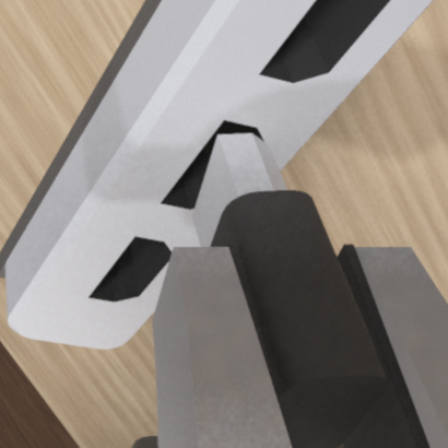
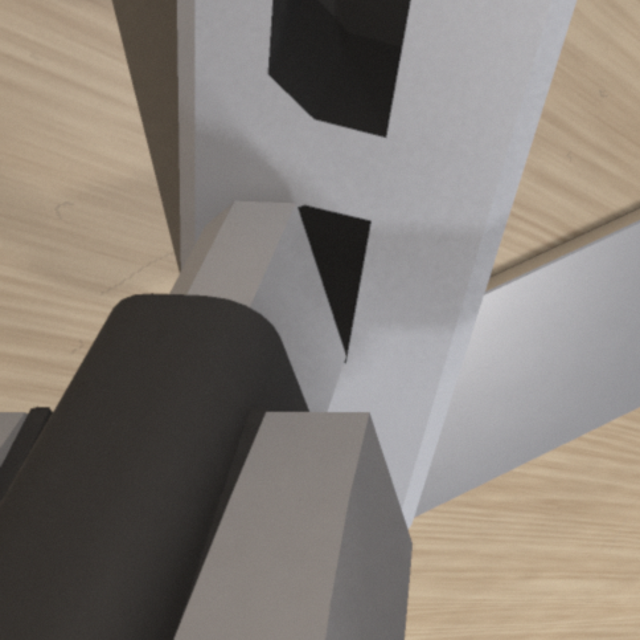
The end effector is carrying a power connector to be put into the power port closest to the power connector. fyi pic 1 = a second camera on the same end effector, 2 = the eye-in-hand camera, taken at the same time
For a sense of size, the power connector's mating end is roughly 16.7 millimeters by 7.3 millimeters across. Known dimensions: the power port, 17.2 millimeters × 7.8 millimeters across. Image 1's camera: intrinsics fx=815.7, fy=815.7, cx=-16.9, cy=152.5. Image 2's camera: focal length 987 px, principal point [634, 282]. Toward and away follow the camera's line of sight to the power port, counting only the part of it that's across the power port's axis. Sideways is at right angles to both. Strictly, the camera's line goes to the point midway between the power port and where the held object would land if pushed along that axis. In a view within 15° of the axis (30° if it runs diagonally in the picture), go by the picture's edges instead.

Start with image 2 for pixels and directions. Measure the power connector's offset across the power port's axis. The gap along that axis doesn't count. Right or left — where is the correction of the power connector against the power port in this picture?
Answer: Right

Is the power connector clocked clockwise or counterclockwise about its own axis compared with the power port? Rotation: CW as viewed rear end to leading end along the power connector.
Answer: counterclockwise

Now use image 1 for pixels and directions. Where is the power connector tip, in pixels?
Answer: [230, 175]

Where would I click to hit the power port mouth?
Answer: [216, 169]

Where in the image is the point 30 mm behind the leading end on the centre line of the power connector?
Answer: [302, 386]

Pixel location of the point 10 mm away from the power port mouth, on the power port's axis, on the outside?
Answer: [233, 230]

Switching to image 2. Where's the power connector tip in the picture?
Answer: [277, 281]

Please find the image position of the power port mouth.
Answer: [306, 286]

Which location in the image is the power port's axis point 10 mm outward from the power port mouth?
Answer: [271, 390]

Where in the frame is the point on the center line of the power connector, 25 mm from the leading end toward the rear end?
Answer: [145, 587]

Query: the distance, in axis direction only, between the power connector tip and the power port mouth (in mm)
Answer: 0.3 mm

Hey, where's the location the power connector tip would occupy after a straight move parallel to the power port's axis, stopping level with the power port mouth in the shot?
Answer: [278, 278]

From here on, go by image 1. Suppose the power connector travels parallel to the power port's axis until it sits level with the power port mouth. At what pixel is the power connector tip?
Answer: [230, 173]
